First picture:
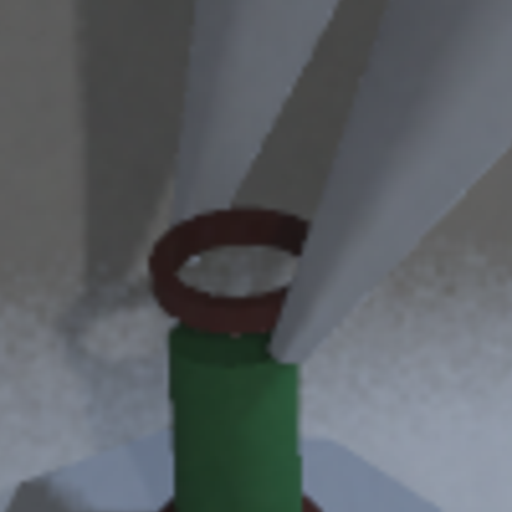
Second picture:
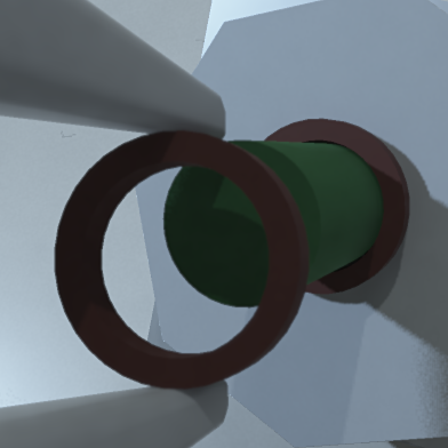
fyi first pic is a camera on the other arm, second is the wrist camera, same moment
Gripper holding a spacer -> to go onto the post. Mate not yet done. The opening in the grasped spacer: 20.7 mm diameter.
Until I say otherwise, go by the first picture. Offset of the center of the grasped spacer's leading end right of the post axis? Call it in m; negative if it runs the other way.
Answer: 0.002
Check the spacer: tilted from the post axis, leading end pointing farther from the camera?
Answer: Yes
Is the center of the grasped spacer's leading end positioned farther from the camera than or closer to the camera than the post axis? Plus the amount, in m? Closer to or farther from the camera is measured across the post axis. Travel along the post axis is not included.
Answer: 0.005 m farther
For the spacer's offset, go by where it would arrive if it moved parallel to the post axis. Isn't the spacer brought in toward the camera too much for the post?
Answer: No
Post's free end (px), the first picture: (233, 336)
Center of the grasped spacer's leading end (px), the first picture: (242, 282)
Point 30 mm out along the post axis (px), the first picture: (225, 149)
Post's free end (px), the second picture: (240, 224)
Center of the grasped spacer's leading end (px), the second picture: (189, 259)
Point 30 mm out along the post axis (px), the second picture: (105, 254)
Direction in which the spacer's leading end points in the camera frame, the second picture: [0.17, 0.00, 0.98]
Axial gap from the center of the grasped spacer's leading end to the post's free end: 0.007 m
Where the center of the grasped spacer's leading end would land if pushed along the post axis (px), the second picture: (213, 252)
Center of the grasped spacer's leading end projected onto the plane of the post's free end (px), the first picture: (243, 322)
